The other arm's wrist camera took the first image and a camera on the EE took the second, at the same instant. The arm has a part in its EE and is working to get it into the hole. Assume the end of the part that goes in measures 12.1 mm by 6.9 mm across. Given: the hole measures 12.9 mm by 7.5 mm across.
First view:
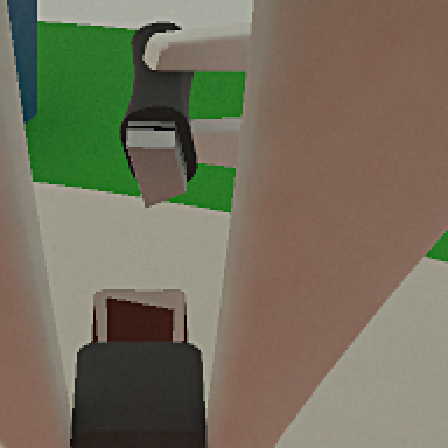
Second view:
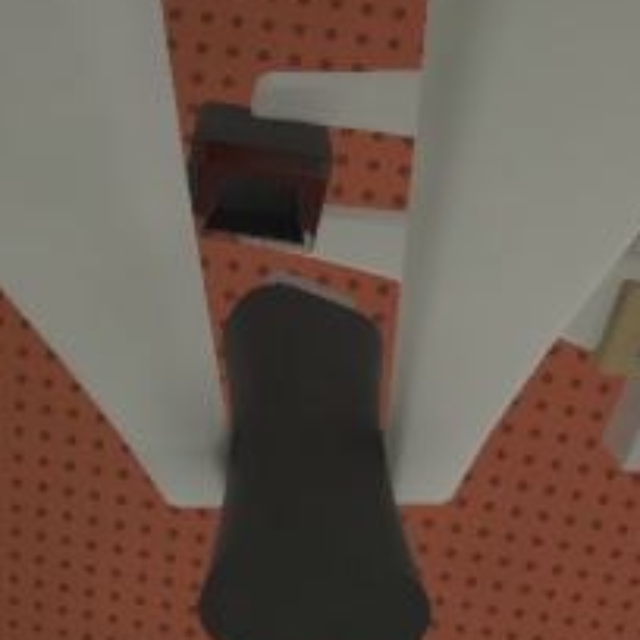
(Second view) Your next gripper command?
Tilt the part's rear end 2° away from the camera, pivoting on its tip. Turn it 13° counterclockwise, as seen from its rear end. Shift the part 4.3 mm left and 1.5 mm away from the camera. Then guide it straight in.
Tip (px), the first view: [158, 174]
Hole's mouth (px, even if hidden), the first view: [140, 336]
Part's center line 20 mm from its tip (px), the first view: [160, 115]
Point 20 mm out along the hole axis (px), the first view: [141, 239]
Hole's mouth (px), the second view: [257, 209]
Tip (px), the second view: [301, 309]
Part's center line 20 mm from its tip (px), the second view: [305, 411]
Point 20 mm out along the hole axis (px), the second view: [259, 277]
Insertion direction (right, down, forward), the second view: [-0.08, -0.63, 0.77]
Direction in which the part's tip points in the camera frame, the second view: [-0.06, -0.61, 0.79]
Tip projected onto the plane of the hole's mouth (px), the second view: [290, 197]
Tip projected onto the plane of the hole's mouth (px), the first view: [160, 314]

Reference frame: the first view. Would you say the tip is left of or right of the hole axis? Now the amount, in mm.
2.4 mm right

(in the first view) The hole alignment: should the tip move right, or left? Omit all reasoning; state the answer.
Left
